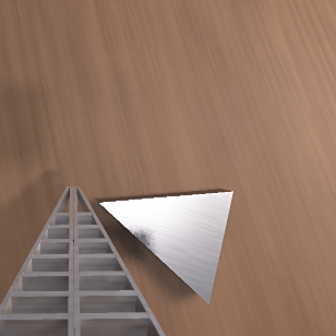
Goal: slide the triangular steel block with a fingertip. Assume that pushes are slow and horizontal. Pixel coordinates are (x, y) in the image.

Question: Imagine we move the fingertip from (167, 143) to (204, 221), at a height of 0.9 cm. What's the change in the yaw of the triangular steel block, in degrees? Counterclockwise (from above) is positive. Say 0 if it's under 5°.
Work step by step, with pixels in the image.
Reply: In the image, it goes mostly down.
The center of mass is at (176, 228).
The push's line passes right of the center of mass.
Pushing down, right of the center of mass, turns it clockwise.
Answer: -31
